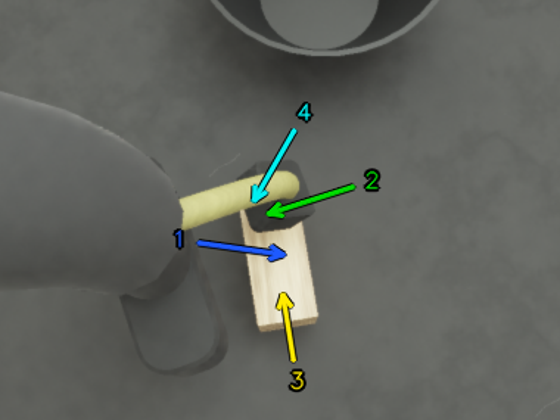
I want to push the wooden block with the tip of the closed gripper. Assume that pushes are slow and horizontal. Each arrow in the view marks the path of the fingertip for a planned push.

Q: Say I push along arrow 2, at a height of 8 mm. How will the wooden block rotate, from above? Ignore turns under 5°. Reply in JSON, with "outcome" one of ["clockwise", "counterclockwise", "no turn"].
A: {"outcome": "counterclockwise"}

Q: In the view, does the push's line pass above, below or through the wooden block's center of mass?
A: Above it

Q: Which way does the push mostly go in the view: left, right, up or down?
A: left

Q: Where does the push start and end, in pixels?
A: From (352, 186) to (269, 213)
